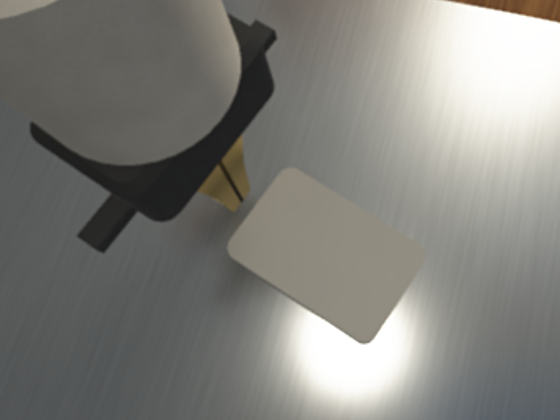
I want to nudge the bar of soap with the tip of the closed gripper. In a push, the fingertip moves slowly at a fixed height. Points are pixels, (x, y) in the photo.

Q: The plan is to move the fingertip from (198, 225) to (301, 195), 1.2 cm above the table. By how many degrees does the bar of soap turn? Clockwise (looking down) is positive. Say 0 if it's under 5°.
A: 20
